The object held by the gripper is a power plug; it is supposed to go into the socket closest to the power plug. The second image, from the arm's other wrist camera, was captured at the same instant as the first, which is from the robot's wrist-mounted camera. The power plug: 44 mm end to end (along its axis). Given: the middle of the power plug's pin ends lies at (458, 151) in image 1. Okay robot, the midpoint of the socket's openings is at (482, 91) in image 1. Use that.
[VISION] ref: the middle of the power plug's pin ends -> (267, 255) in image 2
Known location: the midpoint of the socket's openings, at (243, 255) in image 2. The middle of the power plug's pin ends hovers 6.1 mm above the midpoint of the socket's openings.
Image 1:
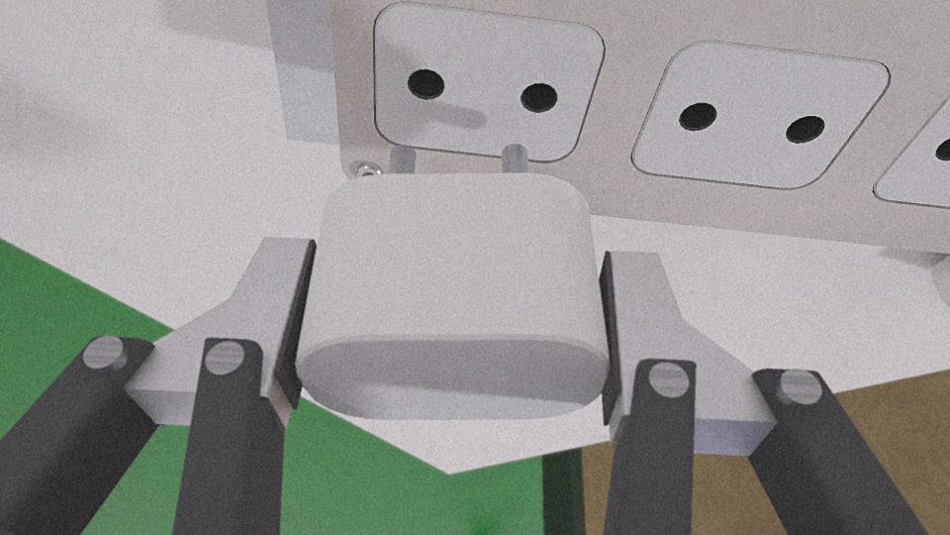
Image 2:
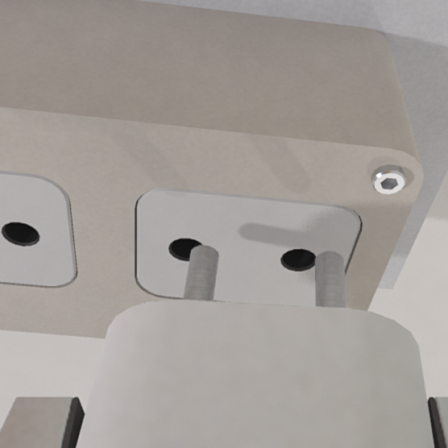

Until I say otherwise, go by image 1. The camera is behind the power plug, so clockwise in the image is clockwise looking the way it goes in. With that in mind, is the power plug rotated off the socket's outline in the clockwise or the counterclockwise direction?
It's rotated off in the counterclockwise direction.
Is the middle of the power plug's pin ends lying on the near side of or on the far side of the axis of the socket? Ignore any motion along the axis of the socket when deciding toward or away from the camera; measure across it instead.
Far side
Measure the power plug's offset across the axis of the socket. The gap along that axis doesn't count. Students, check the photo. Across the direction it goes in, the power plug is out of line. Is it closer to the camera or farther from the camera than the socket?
Farther
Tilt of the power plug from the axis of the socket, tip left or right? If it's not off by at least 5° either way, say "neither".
neither
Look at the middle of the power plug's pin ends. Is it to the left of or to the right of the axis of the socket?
Left
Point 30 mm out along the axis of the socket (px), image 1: (475, 228)
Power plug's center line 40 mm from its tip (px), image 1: (454, 358)
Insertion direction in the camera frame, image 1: [0.04, -0.80, 0.60]
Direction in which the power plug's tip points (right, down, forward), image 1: [0.00, -0.80, 0.60]
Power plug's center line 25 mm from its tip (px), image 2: (257, 416)
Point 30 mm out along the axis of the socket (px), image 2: (236, 436)
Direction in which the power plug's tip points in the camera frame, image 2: [0.06, -0.65, 0.75]
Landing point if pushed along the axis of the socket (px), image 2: (267, 224)
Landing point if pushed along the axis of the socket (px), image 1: (460, 127)
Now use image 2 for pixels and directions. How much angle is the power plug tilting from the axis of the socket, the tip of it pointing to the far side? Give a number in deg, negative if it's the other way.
0.4
